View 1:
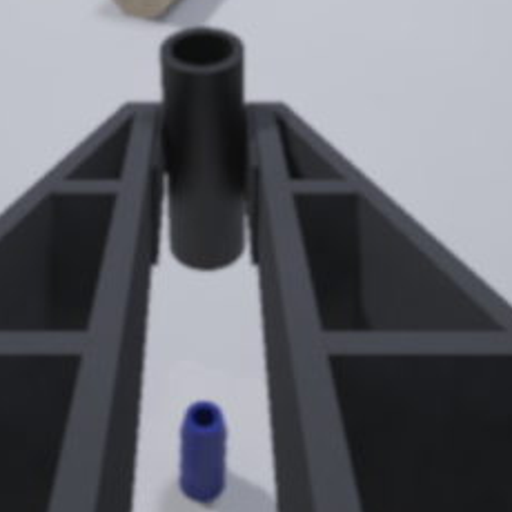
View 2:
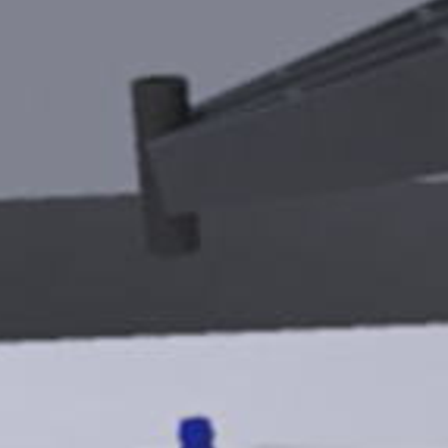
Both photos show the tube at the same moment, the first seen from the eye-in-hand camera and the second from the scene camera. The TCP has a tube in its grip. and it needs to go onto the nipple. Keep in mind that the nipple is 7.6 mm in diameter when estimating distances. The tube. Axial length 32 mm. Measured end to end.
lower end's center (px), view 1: (207, 244)
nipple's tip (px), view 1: (204, 416)
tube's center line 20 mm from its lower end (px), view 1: (204, 125)
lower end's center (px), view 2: (172, 251)
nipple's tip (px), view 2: (194, 420)
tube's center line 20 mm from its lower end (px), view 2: (164, 143)
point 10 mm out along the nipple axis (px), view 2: (190, 368)
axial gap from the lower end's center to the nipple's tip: 32.6 mm
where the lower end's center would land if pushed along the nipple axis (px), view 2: (187, 420)
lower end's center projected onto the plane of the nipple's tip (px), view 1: (203, 408)
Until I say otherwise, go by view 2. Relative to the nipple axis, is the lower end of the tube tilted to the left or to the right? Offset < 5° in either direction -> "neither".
neither
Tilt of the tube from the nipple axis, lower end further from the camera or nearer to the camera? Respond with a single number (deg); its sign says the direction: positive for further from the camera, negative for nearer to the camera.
2
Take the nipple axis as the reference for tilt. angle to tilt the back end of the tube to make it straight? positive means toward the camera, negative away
-2°
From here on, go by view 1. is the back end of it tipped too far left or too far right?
left
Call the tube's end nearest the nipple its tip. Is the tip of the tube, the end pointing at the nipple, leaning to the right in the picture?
Yes
